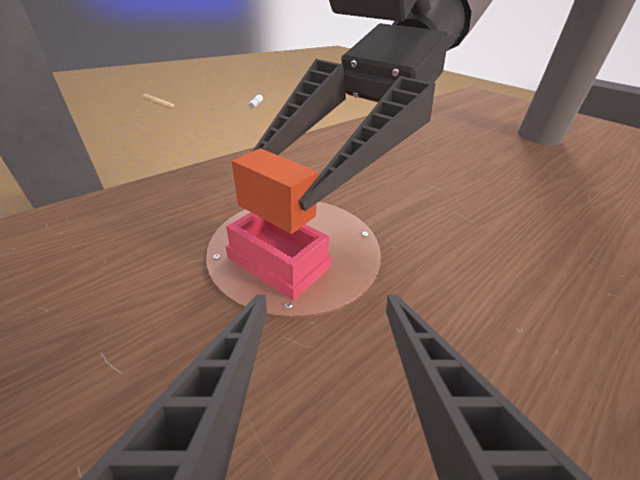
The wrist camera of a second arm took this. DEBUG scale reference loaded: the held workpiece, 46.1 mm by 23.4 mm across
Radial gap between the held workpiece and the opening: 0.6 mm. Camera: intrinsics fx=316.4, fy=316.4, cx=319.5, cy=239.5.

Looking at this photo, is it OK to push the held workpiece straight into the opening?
Yes. It's lined up and straight, so guide it straight in.
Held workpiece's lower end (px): (276, 211)
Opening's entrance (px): (277, 230)
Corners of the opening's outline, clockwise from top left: (239, 225), (265, 210), (316, 236), (291, 255)
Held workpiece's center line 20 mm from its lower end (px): (274, 183)
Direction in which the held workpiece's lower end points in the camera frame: [-0.04, 0.77, 0.64]
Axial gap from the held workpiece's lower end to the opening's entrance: 16.2 mm
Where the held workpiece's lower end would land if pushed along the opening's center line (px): (277, 230)
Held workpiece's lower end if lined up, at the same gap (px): (276, 211)
